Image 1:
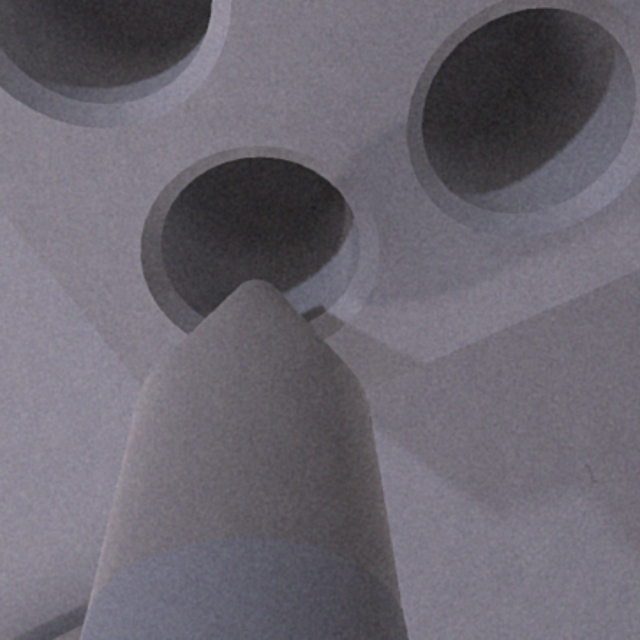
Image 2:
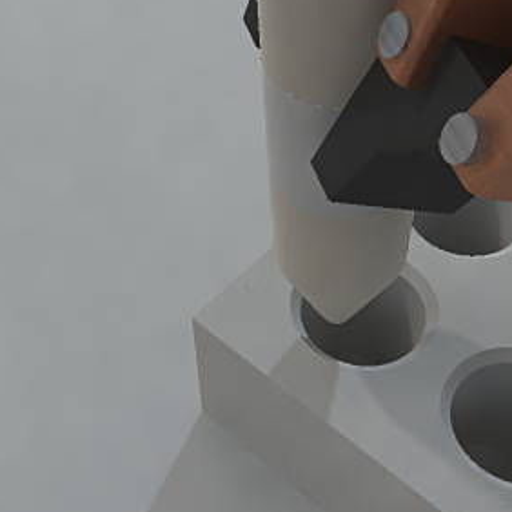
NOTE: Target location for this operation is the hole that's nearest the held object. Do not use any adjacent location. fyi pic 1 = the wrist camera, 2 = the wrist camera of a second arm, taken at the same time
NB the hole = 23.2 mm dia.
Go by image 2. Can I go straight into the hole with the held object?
No. Swing the held object's back end 3° right, pivoting on its leading end. Shift the held object 4.7 mm right and 2.3 mm to the far side. Then guide it straight in.
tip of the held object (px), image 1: [256, 299]
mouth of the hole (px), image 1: [260, 258]
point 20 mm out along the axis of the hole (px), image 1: [257, 367]
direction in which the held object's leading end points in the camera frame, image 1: [-0.03, -0.47, 0.88]
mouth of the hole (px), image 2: [364, 306]
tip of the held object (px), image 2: [336, 311]
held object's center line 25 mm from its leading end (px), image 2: [340, 224]
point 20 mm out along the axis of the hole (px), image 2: [377, 237]
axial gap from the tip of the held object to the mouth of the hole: 0.3 mm
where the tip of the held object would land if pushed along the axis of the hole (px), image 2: [336, 312]
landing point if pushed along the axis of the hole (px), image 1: [257, 297]
